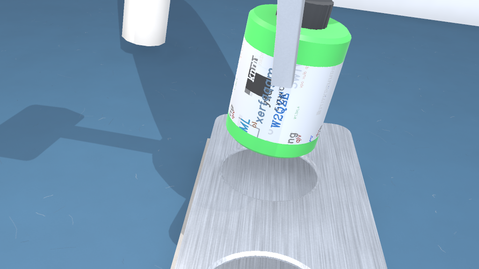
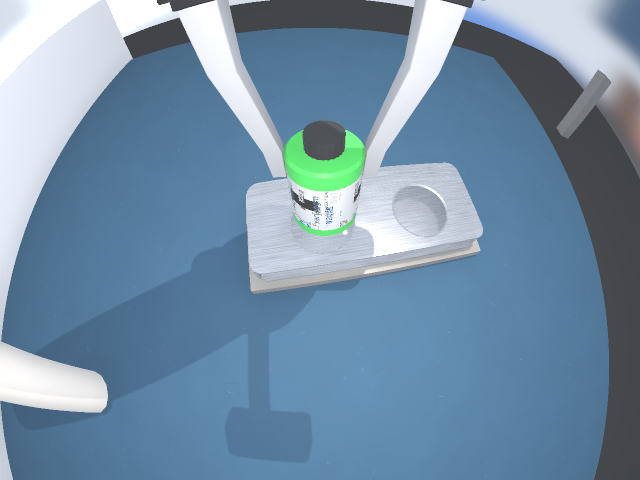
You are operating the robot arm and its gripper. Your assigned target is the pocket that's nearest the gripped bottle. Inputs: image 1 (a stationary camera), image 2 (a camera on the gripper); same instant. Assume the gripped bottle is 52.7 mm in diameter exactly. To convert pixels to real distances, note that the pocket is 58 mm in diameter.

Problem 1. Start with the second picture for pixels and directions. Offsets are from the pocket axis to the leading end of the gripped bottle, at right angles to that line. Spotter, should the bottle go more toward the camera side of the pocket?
No
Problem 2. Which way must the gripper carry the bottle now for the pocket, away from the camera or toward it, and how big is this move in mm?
Away from the camera, 1.7 mm.
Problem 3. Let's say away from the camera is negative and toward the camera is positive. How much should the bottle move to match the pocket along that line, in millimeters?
-1.7 mm
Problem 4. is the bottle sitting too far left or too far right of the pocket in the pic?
too far right
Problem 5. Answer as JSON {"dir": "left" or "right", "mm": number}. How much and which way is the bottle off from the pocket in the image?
{"dir": "right", "mm": 2.6}
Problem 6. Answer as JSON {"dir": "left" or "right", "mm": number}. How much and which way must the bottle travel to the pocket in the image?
{"dir": "left", "mm": 2.6}
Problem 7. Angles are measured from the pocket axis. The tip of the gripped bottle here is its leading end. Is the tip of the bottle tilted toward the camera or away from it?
toward
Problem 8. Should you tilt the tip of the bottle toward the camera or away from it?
away
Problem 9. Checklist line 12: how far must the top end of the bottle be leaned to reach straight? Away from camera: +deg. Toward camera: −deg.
-7°
